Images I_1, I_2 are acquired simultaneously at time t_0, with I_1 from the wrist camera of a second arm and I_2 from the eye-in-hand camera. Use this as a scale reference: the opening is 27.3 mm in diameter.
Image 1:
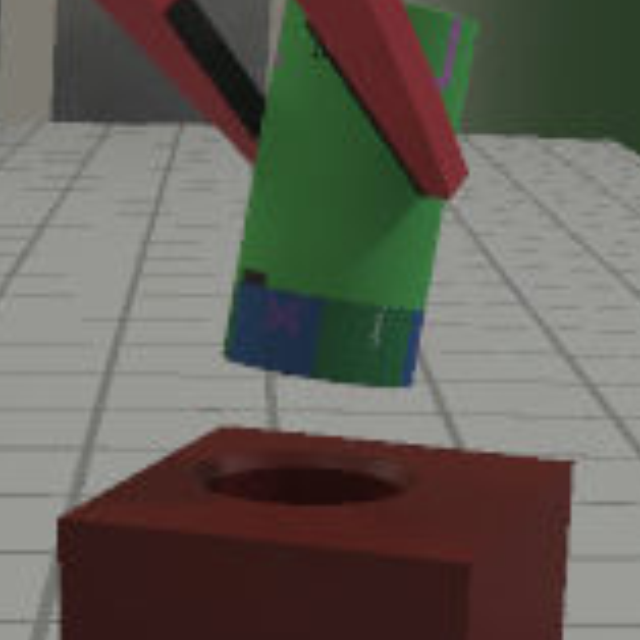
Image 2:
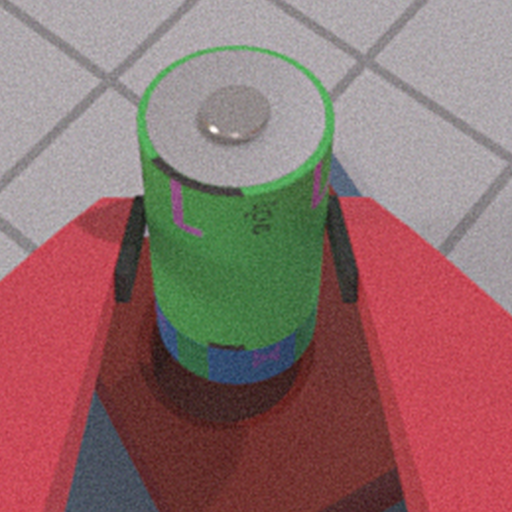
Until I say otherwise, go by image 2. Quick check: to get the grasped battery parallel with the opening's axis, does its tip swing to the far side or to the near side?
far side

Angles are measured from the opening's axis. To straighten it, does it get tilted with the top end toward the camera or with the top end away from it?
Top toward

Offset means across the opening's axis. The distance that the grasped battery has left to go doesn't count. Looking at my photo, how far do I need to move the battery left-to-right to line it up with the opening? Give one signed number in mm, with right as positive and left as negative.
-1.9 mm
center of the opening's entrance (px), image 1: [304, 476]
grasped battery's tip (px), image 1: [316, 373]
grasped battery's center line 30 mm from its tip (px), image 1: [355, 152]
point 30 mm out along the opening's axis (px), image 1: [313, 258]
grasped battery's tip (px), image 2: [237, 314]
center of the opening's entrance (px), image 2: [225, 343]
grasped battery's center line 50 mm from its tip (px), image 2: [235, 115]
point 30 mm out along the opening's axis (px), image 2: [224, 276]
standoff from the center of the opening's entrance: 14.7 mm
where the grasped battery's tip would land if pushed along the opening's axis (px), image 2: [236, 344]
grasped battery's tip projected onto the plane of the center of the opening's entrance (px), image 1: [312, 479]
